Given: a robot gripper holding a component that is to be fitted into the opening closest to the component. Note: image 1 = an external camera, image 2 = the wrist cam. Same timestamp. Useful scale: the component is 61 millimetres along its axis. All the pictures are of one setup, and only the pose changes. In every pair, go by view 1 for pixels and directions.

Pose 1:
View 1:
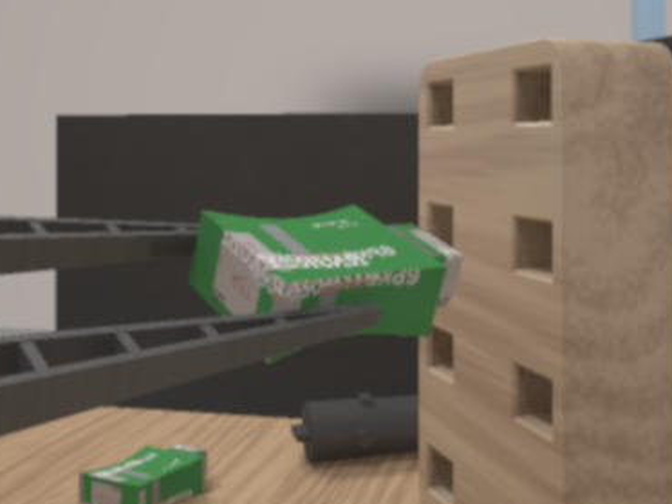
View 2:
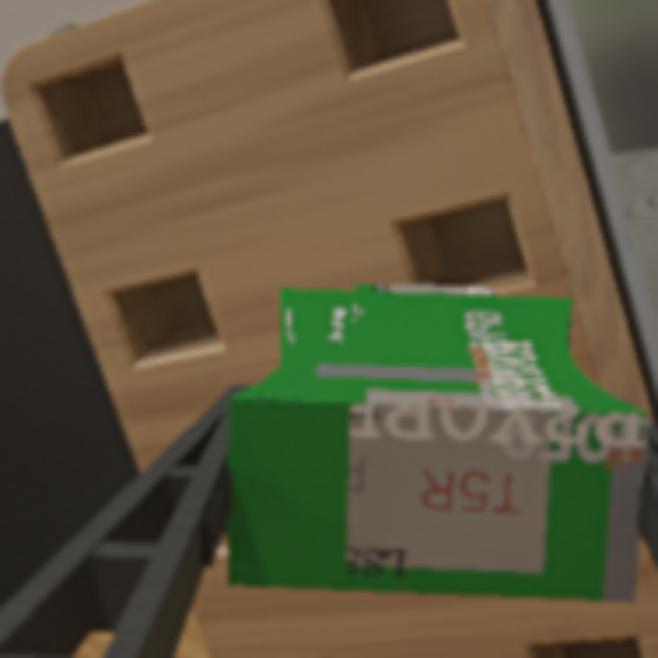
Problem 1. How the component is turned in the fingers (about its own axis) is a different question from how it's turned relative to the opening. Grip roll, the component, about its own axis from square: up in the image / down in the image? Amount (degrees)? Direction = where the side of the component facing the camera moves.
0.0°
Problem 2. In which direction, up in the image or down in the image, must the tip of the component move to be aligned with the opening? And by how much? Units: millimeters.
up, 2.9 mm
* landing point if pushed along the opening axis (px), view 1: (531, 258)

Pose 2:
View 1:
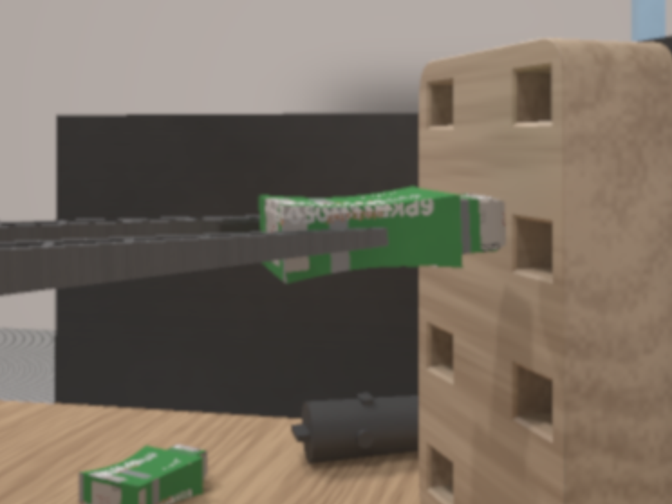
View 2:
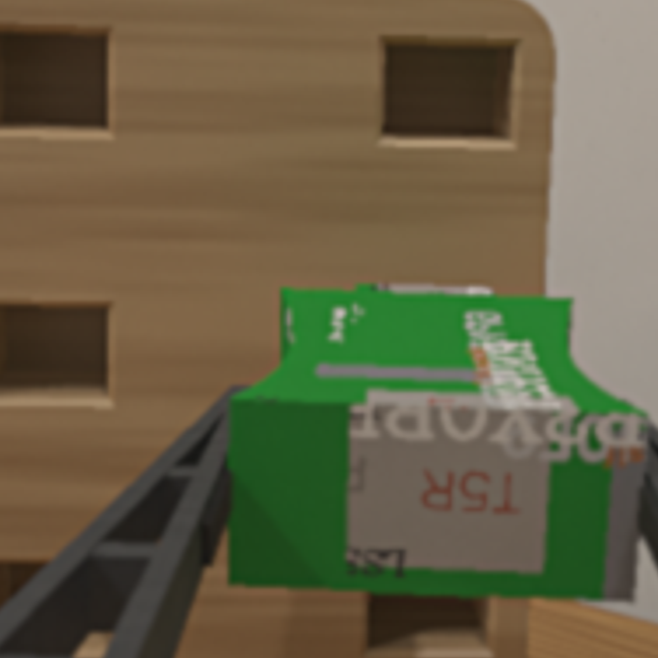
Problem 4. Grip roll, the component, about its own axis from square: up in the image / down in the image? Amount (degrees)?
0.0°
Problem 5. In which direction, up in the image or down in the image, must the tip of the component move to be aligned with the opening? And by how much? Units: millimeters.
down, 7.6 mm
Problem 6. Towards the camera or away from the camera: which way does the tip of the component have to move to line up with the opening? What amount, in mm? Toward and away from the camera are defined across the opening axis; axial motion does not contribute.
towards, 3.1 mm
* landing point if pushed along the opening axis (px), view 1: (524, 219)
